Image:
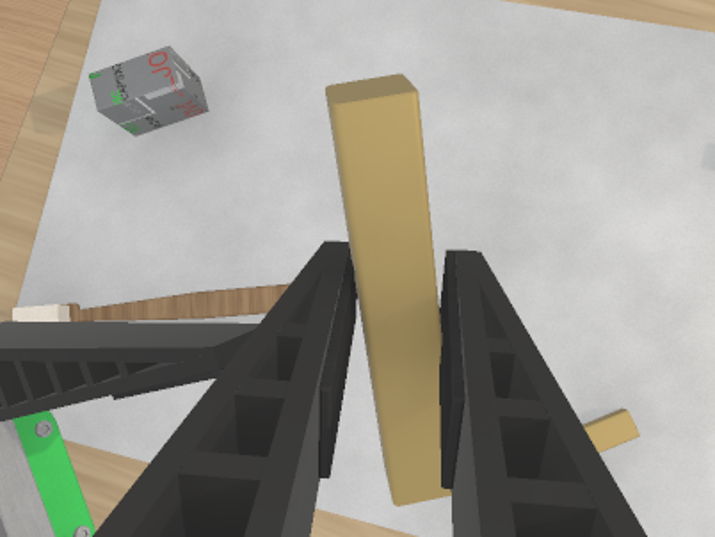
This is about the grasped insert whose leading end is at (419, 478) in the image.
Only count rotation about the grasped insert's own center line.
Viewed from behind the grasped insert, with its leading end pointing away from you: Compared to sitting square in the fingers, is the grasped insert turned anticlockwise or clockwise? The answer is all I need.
anticlockwise
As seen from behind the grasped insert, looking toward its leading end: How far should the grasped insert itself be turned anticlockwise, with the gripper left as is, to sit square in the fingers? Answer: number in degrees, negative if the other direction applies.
-13
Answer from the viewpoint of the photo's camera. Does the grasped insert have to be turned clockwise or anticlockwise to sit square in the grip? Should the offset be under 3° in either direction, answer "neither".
clockwise
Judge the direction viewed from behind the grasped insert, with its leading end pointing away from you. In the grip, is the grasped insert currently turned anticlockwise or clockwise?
anticlockwise
